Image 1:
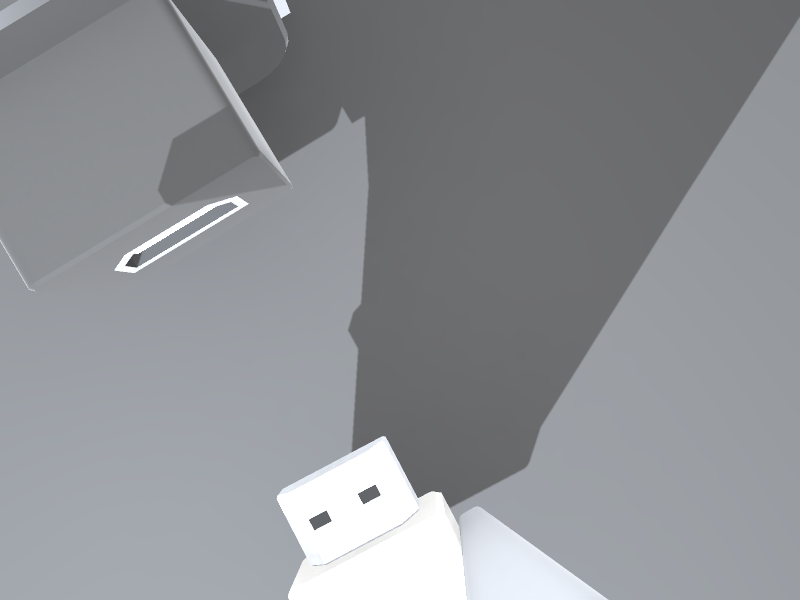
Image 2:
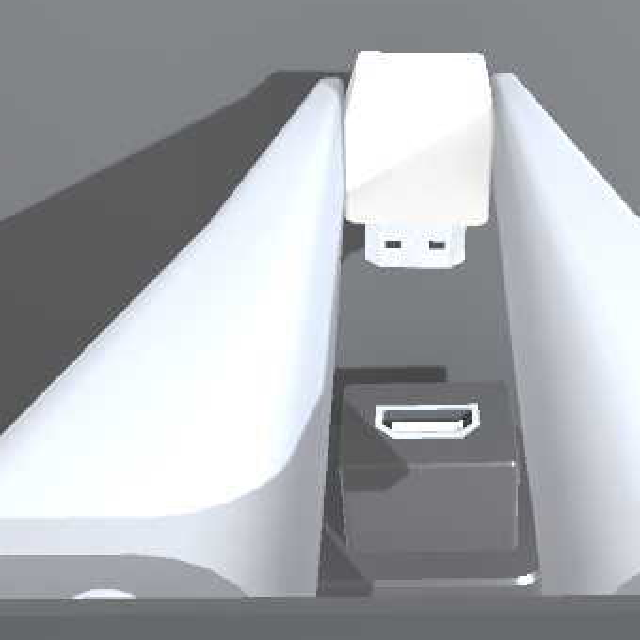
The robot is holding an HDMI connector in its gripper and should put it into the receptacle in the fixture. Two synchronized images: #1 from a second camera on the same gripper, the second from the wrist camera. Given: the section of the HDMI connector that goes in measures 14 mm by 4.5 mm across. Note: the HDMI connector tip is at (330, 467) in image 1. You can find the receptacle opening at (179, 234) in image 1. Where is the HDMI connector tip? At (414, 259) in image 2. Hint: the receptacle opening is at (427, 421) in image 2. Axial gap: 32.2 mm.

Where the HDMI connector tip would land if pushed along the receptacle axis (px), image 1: (187, 229)
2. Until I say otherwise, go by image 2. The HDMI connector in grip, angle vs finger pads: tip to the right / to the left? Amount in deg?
3 deg left
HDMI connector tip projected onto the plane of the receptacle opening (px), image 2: (420, 421)
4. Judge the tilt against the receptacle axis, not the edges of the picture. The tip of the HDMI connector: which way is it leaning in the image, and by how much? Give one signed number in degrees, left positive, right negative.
3°
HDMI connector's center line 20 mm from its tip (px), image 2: (418, 140)
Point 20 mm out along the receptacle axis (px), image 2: (424, 324)
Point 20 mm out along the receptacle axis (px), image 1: (267, 381)
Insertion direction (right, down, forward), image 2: [0.05, 0.87, 0.50]
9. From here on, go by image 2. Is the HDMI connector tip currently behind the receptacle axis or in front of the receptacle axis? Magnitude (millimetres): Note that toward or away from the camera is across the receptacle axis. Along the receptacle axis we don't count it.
0.0 mm
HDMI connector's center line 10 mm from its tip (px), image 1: (370, 545)
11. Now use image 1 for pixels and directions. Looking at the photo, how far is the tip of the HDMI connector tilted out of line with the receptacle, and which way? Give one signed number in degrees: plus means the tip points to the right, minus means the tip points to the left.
3°
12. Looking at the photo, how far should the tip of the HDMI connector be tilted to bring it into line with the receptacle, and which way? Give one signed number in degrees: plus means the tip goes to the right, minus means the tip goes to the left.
-3°
